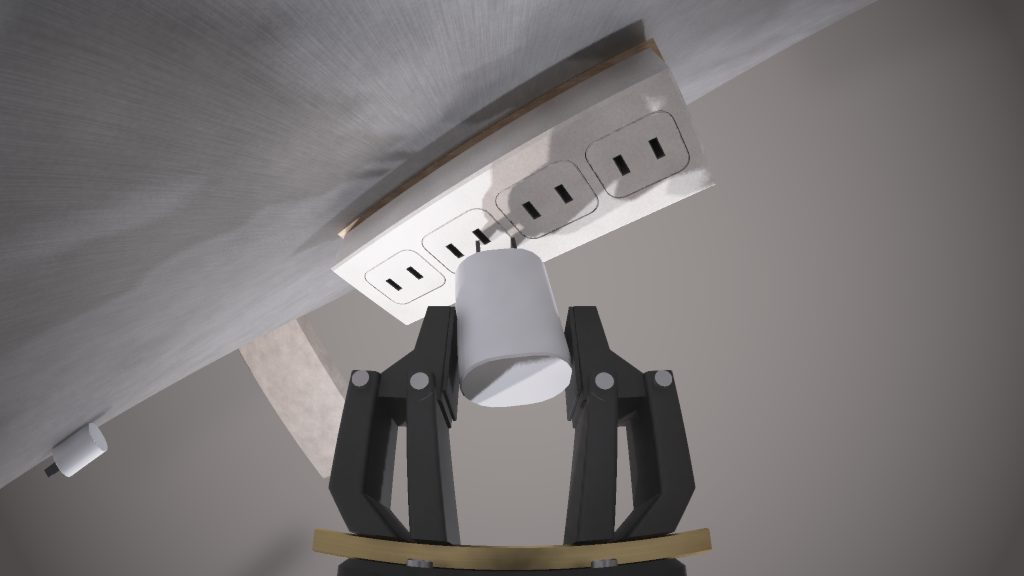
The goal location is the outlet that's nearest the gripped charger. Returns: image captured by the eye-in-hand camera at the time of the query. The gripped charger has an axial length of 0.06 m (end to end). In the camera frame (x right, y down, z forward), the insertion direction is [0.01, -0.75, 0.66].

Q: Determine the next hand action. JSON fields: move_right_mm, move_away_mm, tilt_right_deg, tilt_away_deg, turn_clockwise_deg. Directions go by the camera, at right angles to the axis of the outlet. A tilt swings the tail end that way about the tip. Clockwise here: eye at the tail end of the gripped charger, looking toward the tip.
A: {"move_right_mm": -10.0, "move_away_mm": 2.0, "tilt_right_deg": -7, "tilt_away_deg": 7, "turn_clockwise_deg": -35}

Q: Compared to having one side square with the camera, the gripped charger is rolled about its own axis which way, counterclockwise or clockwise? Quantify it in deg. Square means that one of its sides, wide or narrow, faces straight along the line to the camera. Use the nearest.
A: clockwise, 5°

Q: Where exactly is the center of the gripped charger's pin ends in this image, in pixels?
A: [495, 245]

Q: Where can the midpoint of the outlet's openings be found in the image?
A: [467, 244]

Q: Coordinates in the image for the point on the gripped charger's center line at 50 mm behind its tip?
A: [512, 353]

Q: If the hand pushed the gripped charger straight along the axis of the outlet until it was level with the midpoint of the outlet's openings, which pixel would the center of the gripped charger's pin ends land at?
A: [495, 242]
